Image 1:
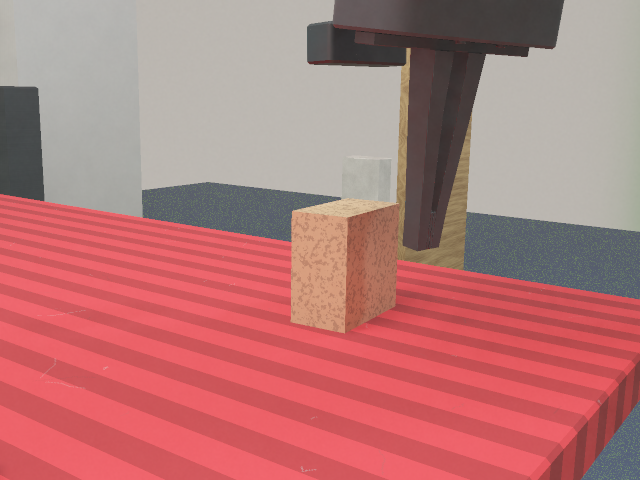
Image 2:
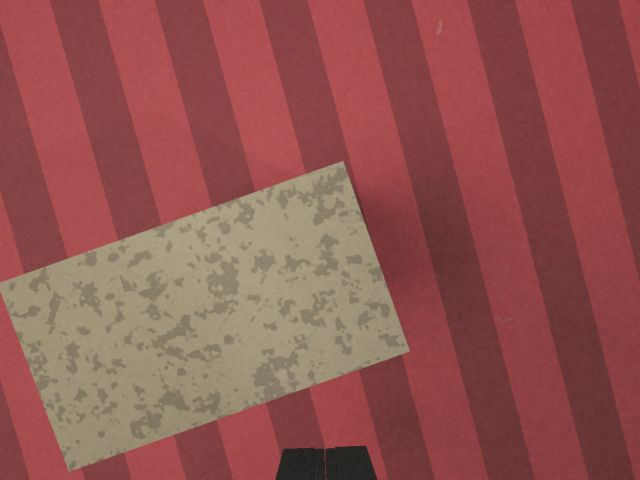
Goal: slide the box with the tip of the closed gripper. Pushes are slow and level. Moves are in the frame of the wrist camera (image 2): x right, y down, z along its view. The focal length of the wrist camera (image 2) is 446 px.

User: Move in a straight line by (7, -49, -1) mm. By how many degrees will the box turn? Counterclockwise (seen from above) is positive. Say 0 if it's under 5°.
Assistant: 34

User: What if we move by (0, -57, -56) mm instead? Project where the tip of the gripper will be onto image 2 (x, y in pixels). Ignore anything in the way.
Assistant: (332, 198)
